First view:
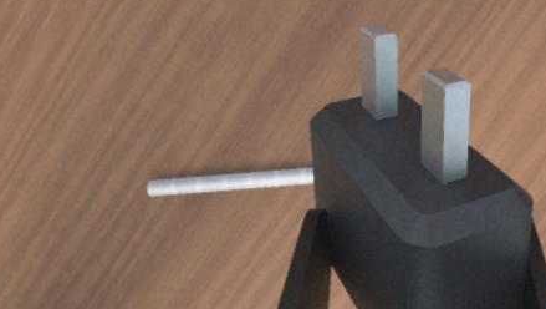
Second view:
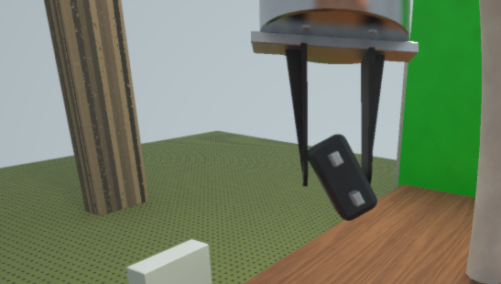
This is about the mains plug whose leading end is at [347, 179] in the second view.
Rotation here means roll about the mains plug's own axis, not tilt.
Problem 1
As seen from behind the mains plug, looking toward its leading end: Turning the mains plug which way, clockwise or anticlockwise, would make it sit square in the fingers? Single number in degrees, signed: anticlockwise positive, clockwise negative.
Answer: 29

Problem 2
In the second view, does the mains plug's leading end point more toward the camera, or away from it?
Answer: Toward

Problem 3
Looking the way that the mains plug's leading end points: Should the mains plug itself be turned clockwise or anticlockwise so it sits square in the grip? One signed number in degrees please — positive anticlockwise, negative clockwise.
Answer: 29
